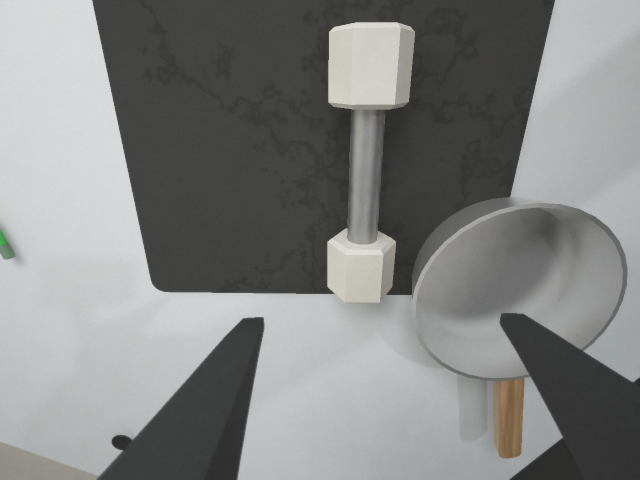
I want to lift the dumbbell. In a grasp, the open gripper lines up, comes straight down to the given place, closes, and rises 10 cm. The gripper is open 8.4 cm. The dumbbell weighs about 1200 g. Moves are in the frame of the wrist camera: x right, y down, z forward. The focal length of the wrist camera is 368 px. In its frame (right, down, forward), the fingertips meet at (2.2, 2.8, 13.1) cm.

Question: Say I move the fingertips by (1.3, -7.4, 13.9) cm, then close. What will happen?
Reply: It slips out of the fingers as they lift.
